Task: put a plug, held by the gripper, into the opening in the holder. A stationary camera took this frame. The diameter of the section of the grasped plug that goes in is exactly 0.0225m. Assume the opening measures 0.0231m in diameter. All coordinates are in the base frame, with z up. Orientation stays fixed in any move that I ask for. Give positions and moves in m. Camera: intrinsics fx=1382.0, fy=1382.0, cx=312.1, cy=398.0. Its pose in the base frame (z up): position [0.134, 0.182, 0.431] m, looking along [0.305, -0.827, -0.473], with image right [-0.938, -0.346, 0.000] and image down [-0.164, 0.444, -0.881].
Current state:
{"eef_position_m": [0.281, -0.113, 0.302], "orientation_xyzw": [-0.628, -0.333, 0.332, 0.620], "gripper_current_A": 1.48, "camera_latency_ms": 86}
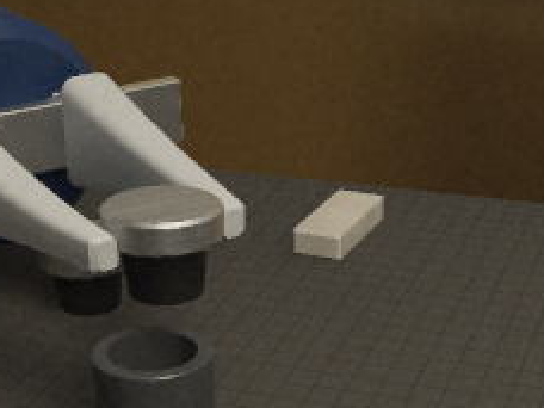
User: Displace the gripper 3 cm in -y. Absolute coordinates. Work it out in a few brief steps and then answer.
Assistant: Now at [0.281, -0.113, 0.302]
Move by [0.000, -0.030, 0.000]
x: 0.281 + 0.000 = 0.281
y: -0.113 - 0.030 = -0.143
z: 0.302 + 0.000 = 0.302
Final answer: [0.281, -0.143, 0.302]
